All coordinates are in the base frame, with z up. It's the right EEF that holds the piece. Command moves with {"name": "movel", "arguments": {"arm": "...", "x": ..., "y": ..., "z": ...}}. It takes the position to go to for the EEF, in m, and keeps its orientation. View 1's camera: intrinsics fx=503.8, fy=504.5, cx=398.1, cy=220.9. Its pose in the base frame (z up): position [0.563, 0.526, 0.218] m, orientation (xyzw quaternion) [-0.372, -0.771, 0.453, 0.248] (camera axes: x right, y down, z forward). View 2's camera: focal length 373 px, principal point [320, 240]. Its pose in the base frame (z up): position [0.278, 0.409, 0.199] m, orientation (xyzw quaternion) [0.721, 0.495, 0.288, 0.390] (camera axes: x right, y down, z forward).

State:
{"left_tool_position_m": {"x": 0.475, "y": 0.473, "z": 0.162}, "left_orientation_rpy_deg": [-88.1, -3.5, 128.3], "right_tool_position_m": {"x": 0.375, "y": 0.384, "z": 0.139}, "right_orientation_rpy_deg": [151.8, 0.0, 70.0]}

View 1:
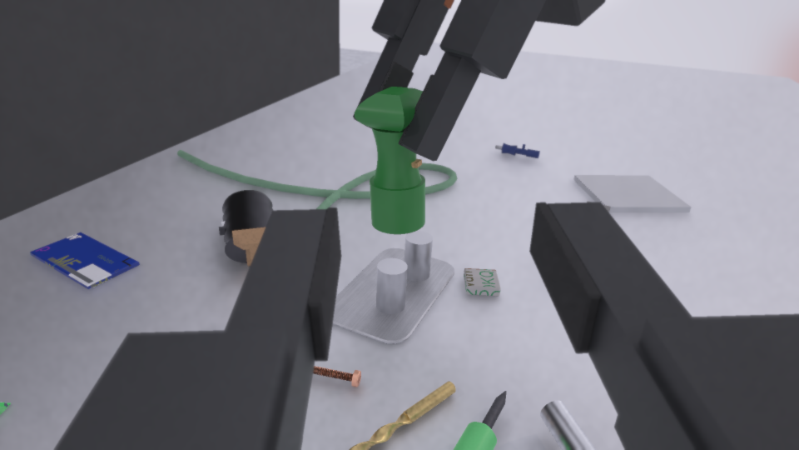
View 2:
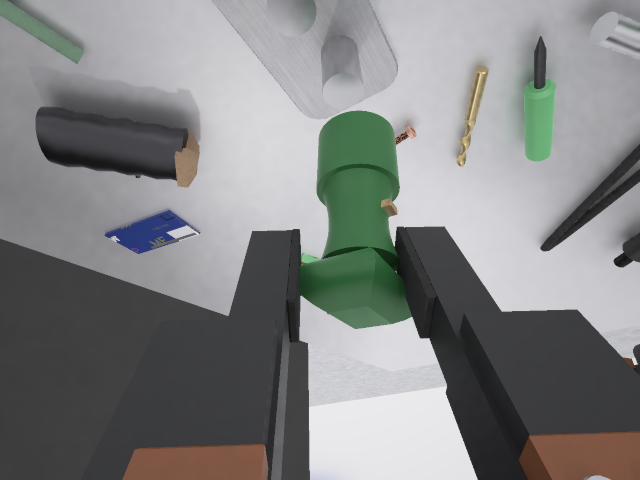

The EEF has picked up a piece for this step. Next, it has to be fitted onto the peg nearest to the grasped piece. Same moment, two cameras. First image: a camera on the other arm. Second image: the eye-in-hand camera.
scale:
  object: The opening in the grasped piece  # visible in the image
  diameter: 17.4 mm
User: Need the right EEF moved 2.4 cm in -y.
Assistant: {"name": "movel", "arguments": {"arm": "right", "x": 0.375, "y": 0.360, "z": 0.139}}
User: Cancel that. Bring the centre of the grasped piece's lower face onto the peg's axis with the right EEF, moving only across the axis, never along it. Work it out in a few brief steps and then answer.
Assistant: Now at {"x": 0.375, "y": 0.384, "z": 0.139}
Move by {"x": -0.001, "y": -0.003, "z": 0.000}
x: 0.375 - 0.001 = 0.374
y: 0.384 - 0.003 = 0.381
z: 0.139 + 0.000 = 0.139
So: {"name": "movel", "arguments": {"arm": "right", "x": 0.374, "y": 0.381, "z": 0.139}}
